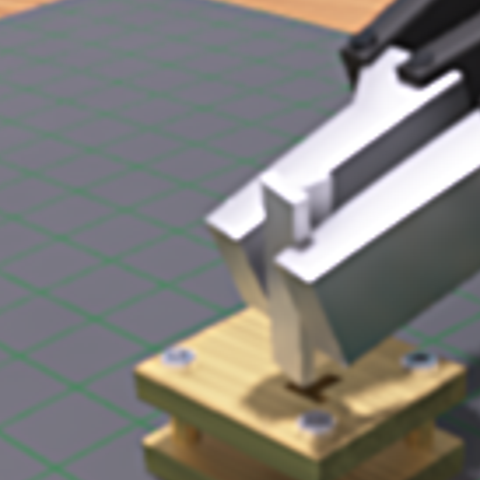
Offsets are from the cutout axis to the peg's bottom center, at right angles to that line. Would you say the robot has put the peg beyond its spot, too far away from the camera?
No
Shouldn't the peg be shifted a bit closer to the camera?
No
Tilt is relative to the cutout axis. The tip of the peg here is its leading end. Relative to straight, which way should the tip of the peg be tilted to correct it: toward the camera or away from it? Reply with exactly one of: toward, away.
toward
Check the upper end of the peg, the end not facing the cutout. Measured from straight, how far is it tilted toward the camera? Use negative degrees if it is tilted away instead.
10°
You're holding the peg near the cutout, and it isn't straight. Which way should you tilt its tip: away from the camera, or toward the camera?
toward
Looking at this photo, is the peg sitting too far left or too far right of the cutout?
It's sitting too far left.
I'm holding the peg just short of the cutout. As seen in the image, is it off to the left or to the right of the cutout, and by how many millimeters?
To the left, 1.6 mm
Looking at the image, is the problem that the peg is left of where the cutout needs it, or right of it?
It's left of it.
